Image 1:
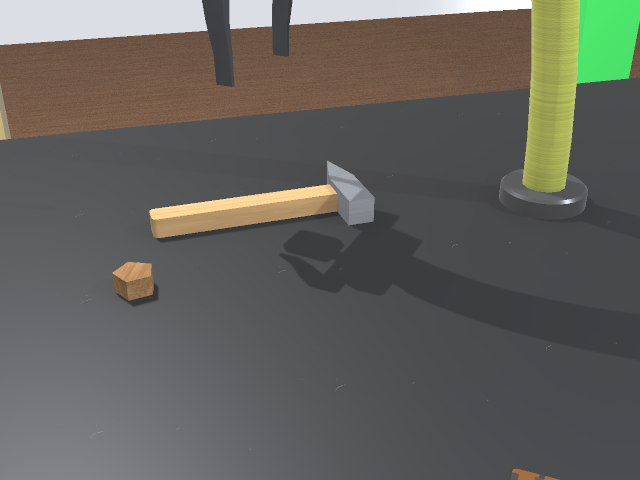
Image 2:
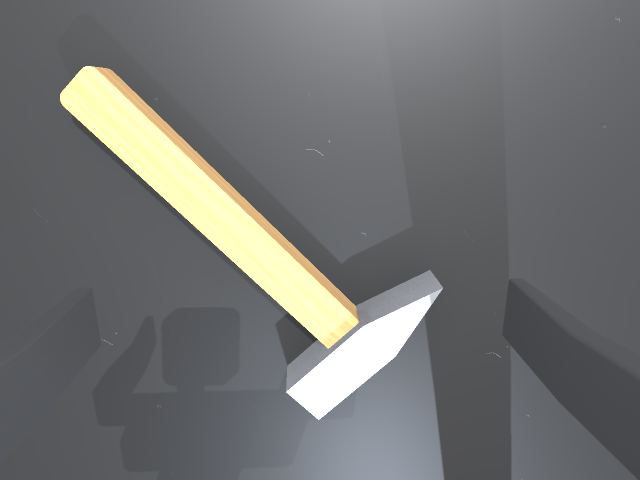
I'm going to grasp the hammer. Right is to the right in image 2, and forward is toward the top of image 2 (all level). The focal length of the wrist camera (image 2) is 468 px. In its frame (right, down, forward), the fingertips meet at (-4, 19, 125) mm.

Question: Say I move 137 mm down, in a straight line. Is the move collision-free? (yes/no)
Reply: no

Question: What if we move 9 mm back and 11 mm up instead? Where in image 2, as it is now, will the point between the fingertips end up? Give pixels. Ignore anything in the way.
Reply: (305, 364)

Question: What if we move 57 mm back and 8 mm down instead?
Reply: (305, 461)
